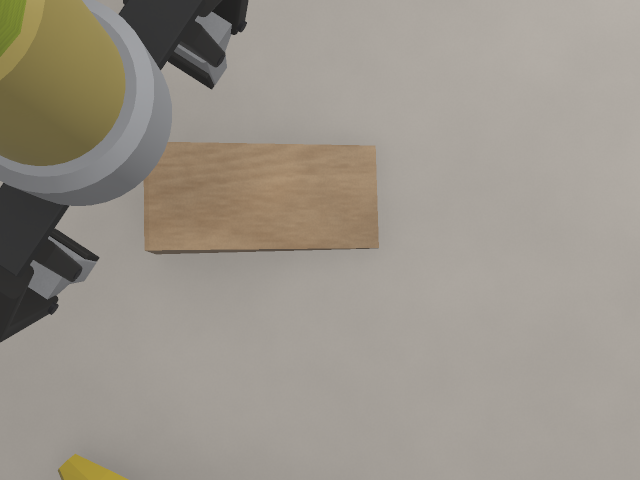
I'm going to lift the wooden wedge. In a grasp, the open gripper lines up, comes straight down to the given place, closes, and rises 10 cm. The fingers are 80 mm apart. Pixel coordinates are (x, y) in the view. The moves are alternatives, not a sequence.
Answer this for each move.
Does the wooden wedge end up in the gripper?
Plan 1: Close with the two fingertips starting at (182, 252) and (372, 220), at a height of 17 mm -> No
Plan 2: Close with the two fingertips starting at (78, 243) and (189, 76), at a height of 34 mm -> No
